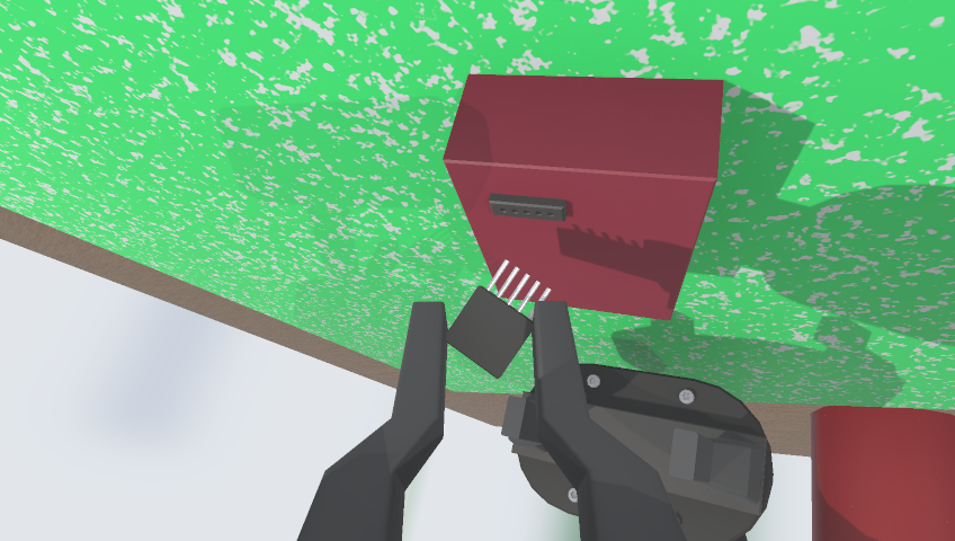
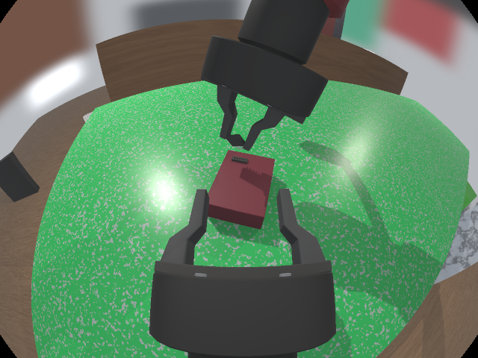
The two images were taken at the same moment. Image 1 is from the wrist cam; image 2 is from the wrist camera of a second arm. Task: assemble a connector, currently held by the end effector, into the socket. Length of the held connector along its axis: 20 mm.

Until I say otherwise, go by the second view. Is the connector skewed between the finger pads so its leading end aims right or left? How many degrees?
Right, 34°
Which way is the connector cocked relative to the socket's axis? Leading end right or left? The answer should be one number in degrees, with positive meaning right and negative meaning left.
29
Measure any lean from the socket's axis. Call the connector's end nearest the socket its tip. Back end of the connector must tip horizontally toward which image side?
Right
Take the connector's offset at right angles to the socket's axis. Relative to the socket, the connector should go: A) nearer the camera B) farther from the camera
B
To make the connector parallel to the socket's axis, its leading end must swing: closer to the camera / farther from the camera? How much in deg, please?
Closer, 12°
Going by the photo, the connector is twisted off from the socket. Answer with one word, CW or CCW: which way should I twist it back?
CCW
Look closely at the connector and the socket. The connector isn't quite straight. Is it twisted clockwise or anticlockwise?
clockwise
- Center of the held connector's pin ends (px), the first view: (528, 274)
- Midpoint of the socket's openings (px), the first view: (526, 212)
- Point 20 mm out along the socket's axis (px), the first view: (507, 299)
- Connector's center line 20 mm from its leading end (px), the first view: (472, 356)
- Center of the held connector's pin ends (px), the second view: (242, 149)
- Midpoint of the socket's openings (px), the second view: (239, 158)
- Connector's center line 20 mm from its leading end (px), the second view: (232, 136)
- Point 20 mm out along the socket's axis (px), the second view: (240, 142)
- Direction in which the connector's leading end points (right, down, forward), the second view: [0.47, 0.46, 0.76]
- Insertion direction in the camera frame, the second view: [-0.03, 0.66, 0.75]
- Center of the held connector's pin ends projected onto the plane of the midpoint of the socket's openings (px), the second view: (242, 160)
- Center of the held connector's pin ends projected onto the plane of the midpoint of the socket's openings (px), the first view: (540, 216)
